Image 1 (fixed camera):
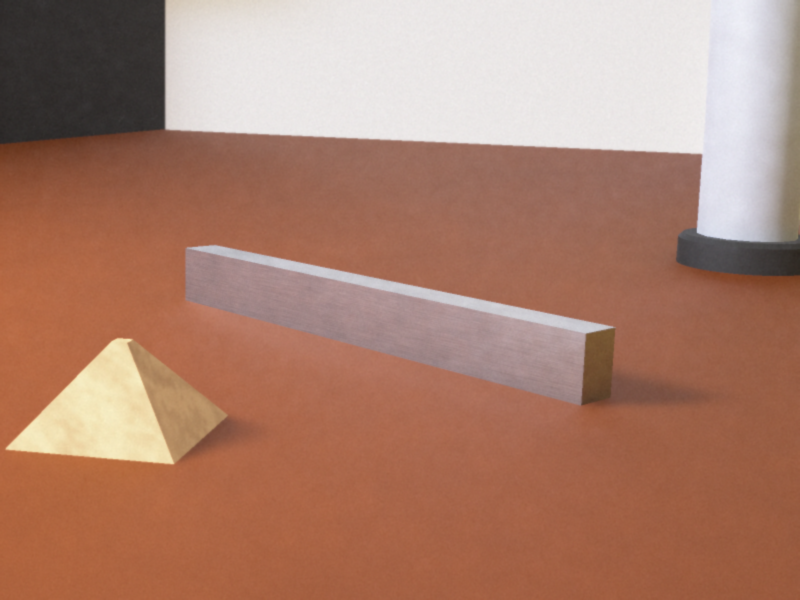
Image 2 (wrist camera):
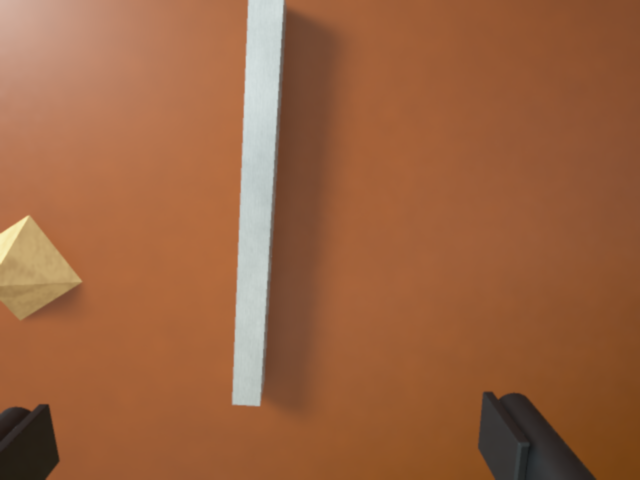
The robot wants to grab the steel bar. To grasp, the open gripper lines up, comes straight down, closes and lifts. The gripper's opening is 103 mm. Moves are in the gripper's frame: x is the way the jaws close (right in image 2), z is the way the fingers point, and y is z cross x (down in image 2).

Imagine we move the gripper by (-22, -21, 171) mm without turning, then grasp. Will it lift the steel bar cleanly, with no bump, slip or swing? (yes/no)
yes

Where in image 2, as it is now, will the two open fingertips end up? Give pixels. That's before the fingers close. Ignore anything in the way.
(175, 218) and (339, 215)

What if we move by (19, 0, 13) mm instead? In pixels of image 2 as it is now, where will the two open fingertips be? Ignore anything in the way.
(156, 396) and (528, 386)

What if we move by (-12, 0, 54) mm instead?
(109, 332) and (389, 325)

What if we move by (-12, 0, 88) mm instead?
(146, 297) and (375, 292)

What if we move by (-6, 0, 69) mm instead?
(143, 314) and (398, 308)
